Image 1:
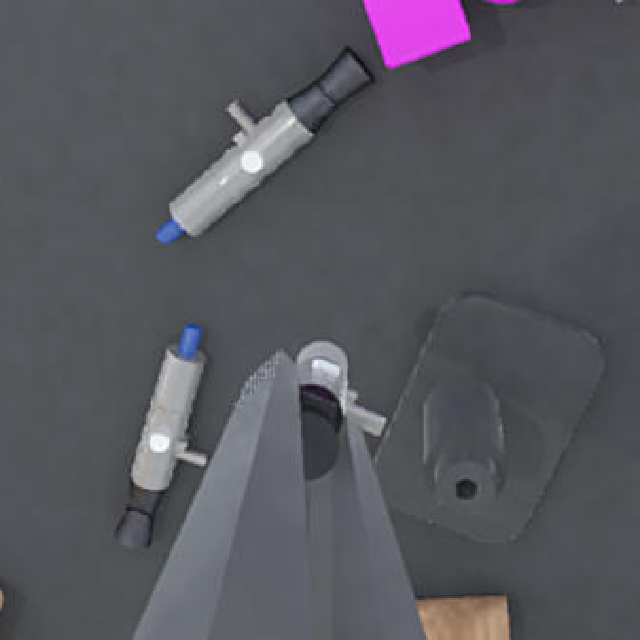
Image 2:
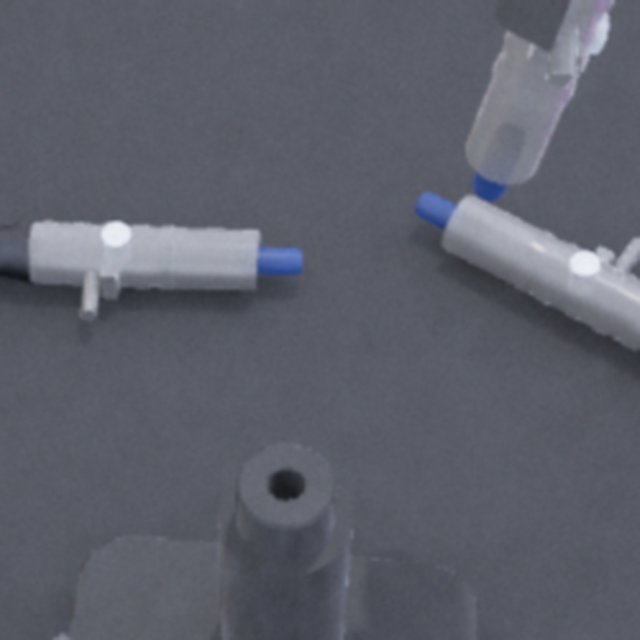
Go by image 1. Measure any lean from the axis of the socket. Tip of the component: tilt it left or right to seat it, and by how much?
Right by 1.6°

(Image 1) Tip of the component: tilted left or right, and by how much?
Left by 1.6°

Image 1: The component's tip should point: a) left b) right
b

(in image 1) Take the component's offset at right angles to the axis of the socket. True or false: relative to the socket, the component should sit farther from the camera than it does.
True

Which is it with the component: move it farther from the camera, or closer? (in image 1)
Move it farther from the camera, 28 mm.

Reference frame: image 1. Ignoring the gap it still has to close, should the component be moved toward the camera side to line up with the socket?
No

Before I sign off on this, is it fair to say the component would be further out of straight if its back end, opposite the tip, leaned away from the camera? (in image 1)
No

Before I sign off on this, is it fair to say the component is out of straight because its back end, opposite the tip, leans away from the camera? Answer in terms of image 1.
No

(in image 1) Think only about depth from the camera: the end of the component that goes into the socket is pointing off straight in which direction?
Away from the camera

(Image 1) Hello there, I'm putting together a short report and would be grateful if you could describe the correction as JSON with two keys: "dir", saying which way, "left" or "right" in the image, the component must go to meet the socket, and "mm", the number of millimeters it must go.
{"dir": "right", "mm": 25}
